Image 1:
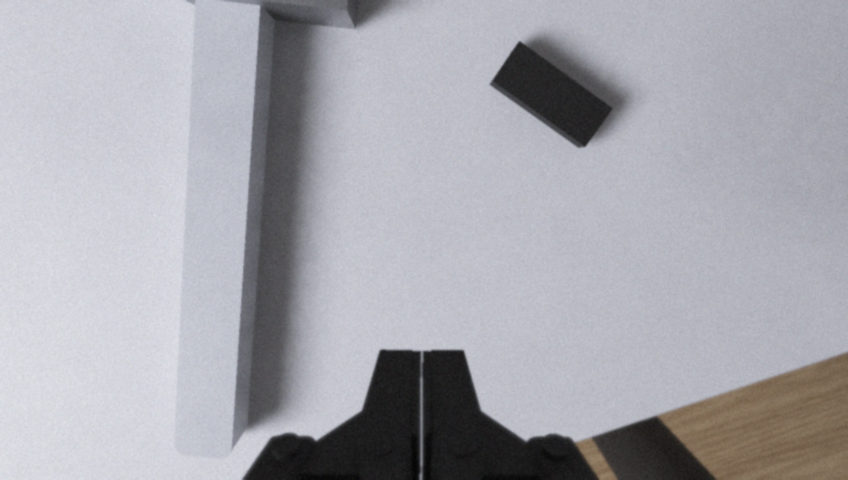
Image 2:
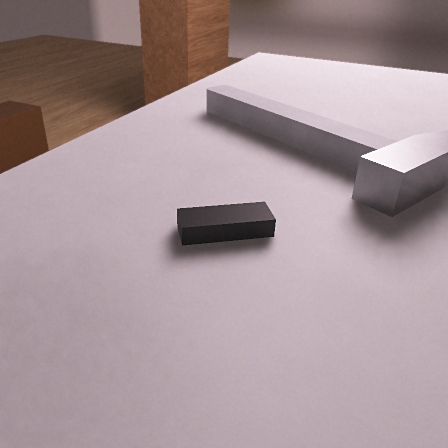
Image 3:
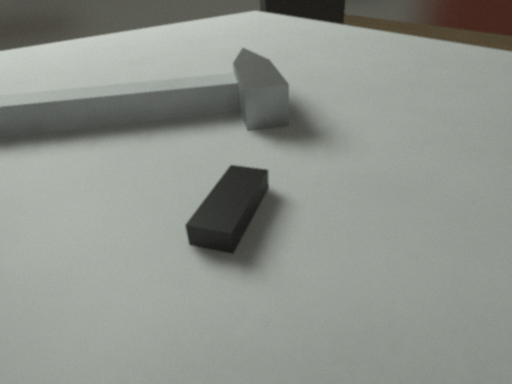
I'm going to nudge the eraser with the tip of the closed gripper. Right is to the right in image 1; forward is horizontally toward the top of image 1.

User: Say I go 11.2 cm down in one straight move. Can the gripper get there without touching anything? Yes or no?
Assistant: Yes
